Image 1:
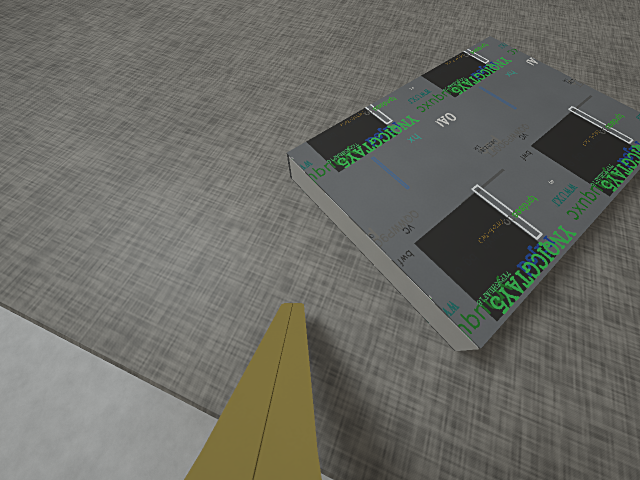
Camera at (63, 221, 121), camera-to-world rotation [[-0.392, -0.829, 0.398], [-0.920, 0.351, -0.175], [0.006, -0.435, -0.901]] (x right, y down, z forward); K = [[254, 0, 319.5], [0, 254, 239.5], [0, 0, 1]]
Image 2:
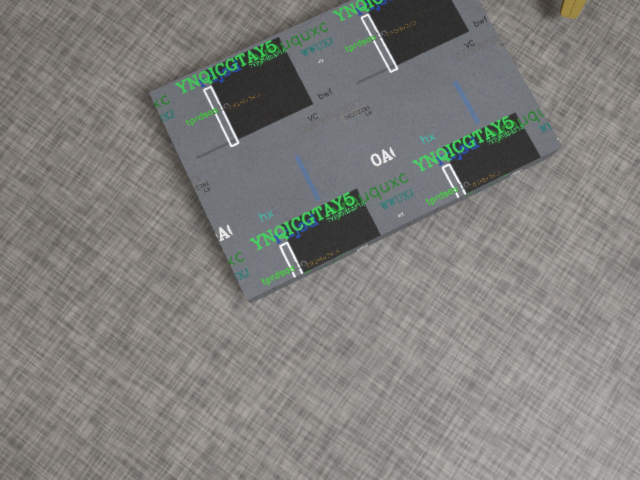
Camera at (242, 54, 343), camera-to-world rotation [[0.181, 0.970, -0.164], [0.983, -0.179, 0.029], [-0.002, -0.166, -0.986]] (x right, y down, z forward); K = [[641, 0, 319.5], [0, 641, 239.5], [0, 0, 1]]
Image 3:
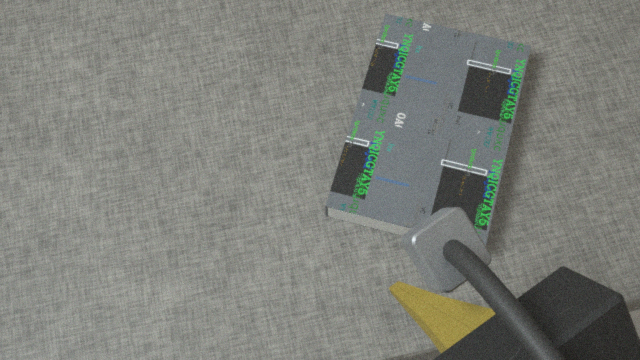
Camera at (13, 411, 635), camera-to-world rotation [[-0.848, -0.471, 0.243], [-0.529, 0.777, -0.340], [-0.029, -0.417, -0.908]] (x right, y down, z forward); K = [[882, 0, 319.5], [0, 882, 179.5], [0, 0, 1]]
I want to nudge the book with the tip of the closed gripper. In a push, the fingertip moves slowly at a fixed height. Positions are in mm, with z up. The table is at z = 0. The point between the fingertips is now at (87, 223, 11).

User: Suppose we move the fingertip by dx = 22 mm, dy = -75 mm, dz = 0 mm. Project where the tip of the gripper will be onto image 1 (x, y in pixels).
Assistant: (413, 208)

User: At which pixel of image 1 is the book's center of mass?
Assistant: (476, 154)

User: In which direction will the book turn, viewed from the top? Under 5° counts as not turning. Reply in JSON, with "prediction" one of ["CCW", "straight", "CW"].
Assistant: {"prediction": "straight"}

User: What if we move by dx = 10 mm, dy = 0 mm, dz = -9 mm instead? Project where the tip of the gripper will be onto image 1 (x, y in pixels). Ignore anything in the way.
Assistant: (287, 290)

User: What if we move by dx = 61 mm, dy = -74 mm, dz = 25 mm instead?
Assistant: (387, 119)
